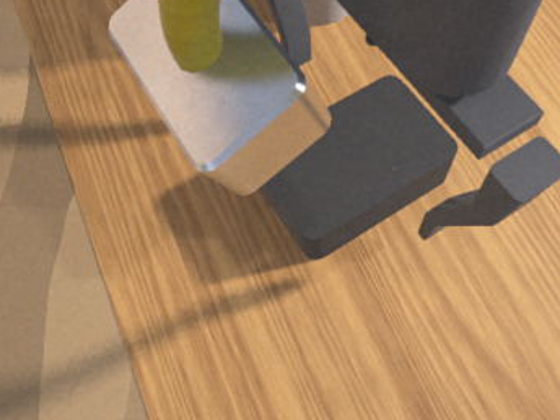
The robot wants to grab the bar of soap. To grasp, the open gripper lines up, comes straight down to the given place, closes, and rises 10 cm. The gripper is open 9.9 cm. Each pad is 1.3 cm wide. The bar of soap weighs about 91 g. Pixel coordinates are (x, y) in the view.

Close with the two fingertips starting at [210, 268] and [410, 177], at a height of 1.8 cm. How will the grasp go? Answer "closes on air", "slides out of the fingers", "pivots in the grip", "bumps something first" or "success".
bumps something first
